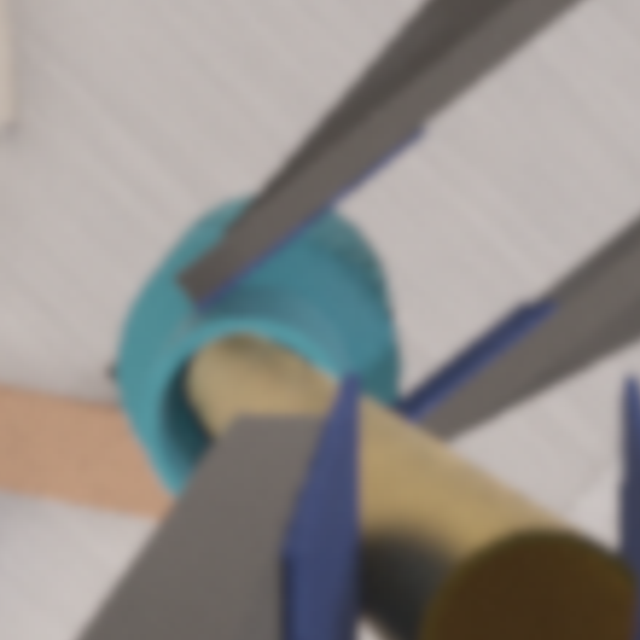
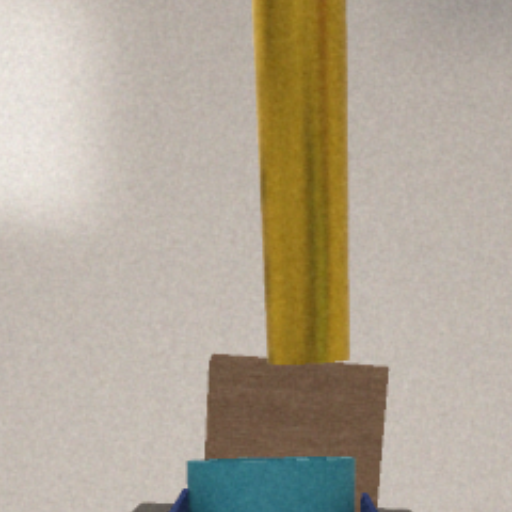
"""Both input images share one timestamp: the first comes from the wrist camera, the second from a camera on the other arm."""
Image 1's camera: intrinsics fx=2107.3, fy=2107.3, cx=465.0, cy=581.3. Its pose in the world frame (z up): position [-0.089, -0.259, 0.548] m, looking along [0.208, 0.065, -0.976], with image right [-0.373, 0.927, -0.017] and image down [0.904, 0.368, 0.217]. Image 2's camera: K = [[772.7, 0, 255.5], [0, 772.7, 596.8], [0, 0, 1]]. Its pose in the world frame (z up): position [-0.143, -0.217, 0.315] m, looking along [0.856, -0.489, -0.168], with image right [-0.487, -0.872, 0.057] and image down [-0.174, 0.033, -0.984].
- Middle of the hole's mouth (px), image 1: [247, 424]
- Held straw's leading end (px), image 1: [241, 383]
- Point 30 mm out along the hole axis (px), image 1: [233, 481]
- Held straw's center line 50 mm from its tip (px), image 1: [301, 436]
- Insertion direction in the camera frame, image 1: [-0.06, -0.26, 0.96]
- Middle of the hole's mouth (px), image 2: [270, 459]
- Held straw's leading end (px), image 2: [308, 361]
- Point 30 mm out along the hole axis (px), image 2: [266, 229]
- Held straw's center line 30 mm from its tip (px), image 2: [301, 95]
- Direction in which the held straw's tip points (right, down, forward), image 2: [0.05, 0.93, 0.35]
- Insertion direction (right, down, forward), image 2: [0.02, 0.98, 0.20]
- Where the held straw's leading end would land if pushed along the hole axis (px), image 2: [309, 459]
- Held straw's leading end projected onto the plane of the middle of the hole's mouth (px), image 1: [247, 364]
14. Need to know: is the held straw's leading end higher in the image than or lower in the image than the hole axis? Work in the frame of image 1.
Higher
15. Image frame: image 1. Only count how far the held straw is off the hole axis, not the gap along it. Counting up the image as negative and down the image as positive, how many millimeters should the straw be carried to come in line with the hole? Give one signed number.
+6.7 mm
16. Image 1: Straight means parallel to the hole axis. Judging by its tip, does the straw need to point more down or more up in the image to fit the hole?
up
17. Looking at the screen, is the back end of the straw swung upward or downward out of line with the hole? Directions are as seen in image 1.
upward
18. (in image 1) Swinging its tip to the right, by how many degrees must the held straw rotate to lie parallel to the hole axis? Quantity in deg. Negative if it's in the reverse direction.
8
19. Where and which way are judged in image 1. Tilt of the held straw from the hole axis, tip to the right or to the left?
Left
